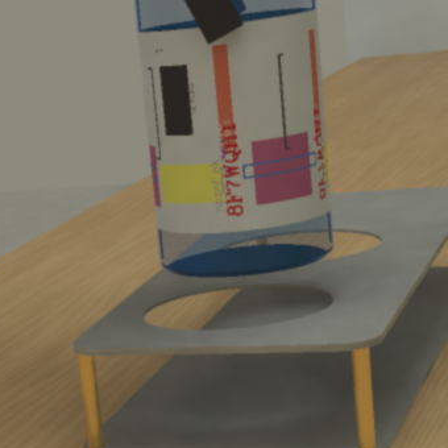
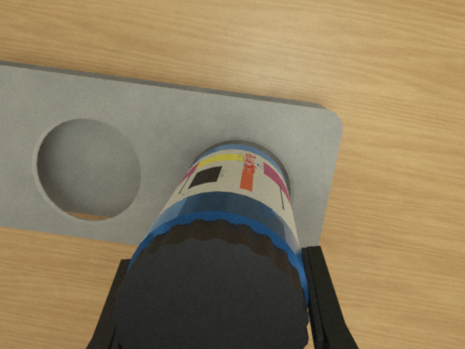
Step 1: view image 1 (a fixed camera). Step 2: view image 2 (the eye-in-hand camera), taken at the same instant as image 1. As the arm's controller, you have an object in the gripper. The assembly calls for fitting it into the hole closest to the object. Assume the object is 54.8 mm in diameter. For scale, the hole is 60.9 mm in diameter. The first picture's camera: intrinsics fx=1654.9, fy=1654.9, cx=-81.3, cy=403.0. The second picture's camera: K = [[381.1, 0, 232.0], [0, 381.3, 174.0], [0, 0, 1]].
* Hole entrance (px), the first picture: (237, 303)
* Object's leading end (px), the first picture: (246, 260)
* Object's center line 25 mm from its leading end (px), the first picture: (240, 182)
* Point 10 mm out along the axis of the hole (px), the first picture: (234, 273)
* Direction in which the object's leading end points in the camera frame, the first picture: [0.13, 0.96, 0.25]
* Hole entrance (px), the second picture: (237, 192)
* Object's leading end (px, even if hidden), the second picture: (235, 193)
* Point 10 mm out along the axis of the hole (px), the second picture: (236, 198)
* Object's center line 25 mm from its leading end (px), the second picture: (231, 211)
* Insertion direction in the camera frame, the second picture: [0.05, -0.28, 0.96]
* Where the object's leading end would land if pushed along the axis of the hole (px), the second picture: (236, 185)
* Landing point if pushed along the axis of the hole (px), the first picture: (250, 302)
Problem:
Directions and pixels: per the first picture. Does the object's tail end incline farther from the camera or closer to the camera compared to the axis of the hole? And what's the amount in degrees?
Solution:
1° farther
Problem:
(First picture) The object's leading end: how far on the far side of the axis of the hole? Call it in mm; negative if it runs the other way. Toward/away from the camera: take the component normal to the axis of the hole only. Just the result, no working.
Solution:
0
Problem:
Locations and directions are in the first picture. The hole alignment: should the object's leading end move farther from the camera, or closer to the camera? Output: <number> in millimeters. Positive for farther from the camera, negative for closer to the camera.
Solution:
0
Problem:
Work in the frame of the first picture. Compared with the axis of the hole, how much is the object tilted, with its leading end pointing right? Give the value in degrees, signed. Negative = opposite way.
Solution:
0
